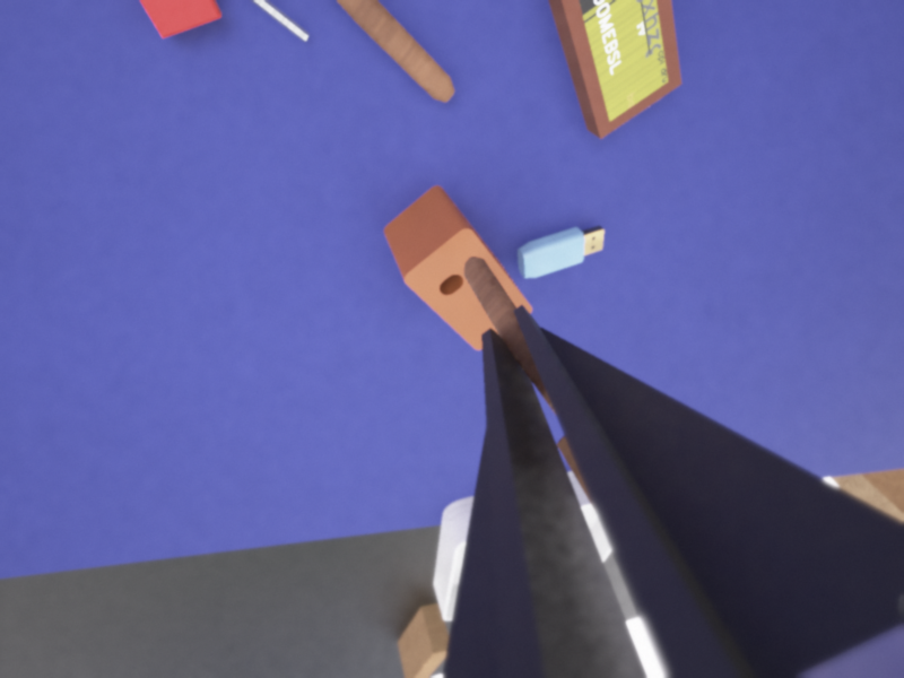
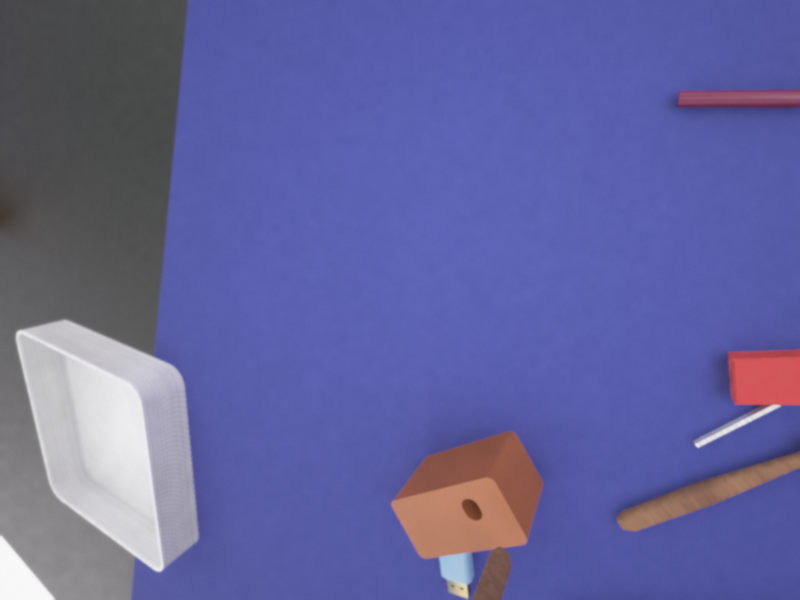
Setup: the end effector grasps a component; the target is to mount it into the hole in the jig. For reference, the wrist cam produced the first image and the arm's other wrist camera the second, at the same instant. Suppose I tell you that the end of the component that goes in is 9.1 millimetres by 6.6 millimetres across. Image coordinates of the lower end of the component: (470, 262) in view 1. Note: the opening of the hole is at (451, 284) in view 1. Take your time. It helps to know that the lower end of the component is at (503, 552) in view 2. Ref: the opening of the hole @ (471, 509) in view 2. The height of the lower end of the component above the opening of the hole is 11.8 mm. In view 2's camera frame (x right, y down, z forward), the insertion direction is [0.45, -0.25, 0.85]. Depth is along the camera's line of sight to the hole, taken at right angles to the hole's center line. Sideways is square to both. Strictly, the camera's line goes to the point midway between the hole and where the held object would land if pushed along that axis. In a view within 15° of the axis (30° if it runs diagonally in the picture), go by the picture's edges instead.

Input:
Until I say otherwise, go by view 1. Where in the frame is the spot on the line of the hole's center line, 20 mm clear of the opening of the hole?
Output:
(468, 315)
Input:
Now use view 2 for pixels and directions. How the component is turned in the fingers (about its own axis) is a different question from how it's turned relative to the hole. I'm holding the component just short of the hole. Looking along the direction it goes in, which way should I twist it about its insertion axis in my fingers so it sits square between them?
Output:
Clockwise
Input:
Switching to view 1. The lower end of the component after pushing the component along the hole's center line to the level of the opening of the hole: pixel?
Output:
(460, 245)
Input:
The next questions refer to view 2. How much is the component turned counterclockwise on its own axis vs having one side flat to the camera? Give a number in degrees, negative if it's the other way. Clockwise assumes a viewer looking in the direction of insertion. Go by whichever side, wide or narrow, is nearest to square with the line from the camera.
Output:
-29.9
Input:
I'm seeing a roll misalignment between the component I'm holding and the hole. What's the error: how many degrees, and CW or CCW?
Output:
16.2° CCW
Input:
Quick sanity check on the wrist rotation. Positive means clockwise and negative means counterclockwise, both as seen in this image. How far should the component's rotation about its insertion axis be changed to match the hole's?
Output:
16.2°
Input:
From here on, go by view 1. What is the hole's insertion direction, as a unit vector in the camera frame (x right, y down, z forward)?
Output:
[-0.32, -0.65, 0.69]
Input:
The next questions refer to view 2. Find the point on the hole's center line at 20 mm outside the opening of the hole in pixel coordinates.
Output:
(455, 544)
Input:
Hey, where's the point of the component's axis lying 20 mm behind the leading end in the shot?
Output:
(487, 596)
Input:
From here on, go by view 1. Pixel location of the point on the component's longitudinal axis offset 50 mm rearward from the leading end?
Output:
(530, 357)
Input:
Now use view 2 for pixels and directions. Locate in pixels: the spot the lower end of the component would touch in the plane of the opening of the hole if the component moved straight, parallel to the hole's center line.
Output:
(510, 531)
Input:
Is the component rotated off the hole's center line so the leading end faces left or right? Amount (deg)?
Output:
0.0 degrees
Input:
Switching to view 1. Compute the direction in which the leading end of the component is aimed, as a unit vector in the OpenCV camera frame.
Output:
[-0.32, -0.65, 0.69]
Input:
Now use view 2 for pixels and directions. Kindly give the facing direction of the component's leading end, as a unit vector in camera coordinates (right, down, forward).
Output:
[0.45, -0.25, 0.85]
